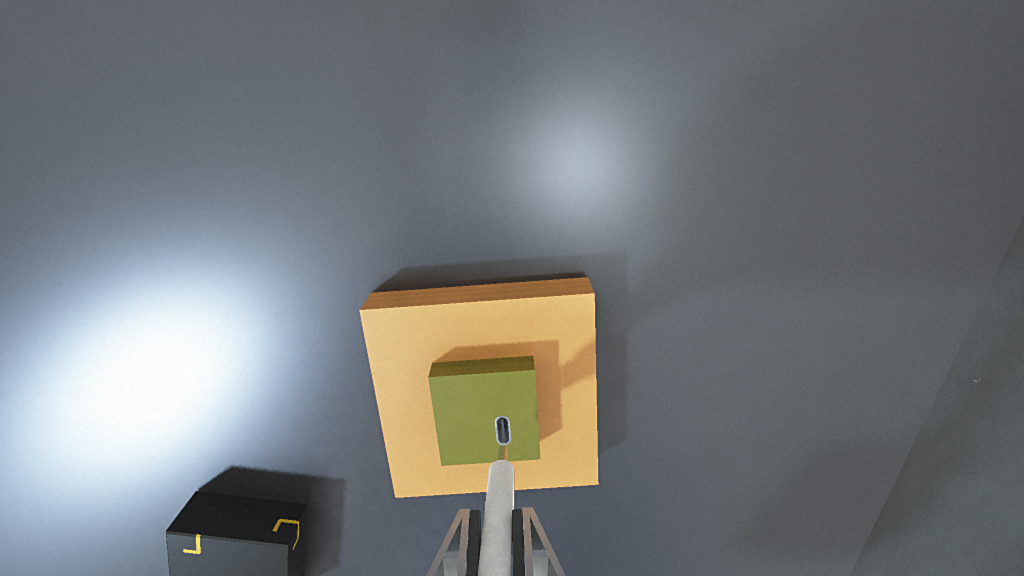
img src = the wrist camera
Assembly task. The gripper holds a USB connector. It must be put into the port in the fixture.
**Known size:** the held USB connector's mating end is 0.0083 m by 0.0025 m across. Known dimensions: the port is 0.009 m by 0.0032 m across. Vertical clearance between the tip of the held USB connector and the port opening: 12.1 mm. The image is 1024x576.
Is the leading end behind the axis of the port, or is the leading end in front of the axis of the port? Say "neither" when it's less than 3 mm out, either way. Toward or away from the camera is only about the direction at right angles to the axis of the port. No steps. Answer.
neither
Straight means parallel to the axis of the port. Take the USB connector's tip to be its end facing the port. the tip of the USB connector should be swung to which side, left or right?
left
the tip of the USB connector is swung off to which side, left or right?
right
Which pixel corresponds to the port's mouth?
(503, 430)
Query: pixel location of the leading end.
(503, 457)
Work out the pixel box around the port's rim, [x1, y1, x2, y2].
[496, 417, 509, 443]
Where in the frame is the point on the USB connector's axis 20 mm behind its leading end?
(499, 513)
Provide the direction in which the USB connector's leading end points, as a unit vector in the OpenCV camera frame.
[0.03, -0.35, 0.94]
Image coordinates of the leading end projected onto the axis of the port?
(502, 458)
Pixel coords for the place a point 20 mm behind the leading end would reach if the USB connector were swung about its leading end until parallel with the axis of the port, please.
(502, 514)
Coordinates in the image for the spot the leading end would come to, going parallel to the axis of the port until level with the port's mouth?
(503, 430)
